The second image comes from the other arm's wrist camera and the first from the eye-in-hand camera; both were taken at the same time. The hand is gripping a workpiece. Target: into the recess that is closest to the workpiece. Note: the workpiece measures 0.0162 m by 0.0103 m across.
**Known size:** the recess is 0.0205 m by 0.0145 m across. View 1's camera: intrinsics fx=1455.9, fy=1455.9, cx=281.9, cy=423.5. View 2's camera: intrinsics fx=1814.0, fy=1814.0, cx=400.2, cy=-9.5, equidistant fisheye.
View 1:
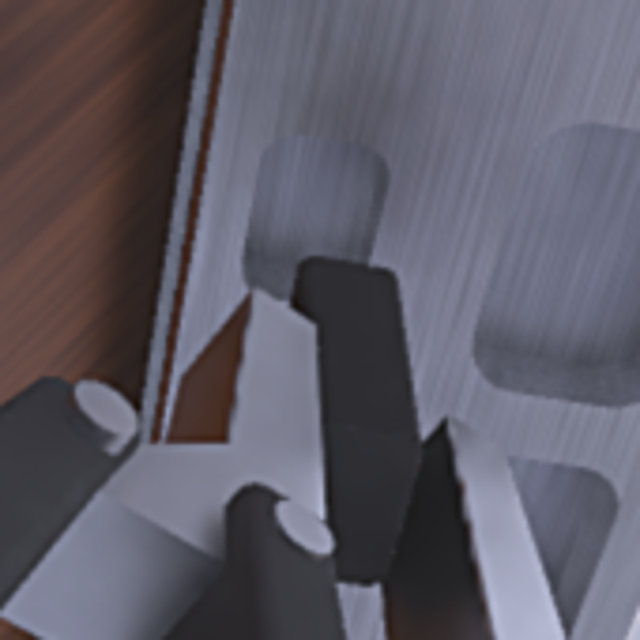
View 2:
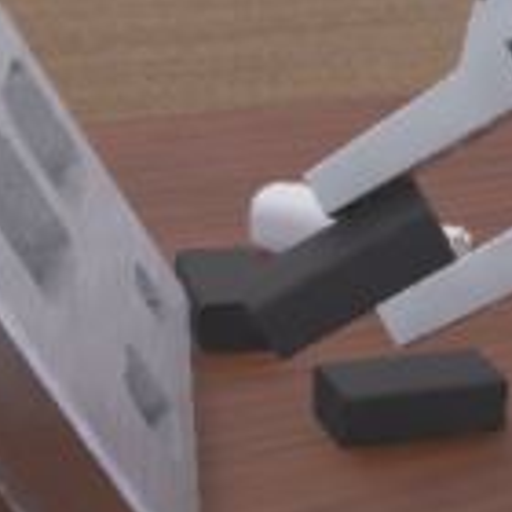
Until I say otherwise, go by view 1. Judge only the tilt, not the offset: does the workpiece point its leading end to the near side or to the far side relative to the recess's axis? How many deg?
0 deg
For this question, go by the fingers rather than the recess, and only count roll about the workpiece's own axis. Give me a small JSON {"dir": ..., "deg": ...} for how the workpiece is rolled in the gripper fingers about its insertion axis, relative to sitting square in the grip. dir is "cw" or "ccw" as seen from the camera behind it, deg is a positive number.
{"dir": "ccw", "deg": 26}
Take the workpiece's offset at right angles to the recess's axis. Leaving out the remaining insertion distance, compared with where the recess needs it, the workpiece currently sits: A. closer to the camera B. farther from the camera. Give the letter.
B
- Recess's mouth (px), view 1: (313, 224)
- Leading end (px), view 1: (334, 332)
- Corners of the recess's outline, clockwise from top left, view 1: (266, 128), (397, 151), (357, 313), (234, 293)
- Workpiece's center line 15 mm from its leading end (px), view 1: (339, 412)
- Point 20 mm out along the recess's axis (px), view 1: (317, 310)
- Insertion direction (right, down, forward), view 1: [0.00, -0.55, 0.84]
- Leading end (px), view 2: (261, 317)
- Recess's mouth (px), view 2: (151, 400)
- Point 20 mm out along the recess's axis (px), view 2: (265, 335)
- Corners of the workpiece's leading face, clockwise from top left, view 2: (241, 271), (275, 324), (283, 366), (246, 310)
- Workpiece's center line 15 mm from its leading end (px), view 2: (348, 268)
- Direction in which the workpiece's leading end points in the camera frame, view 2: [-0.86, 0.50, -0.01]
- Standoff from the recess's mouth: 20.8 mm
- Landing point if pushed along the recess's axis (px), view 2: (143, 384)
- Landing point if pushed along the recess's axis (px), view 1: (329, 241)
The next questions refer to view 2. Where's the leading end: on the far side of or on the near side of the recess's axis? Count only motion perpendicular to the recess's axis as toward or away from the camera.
Far side
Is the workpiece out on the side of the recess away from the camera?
Yes
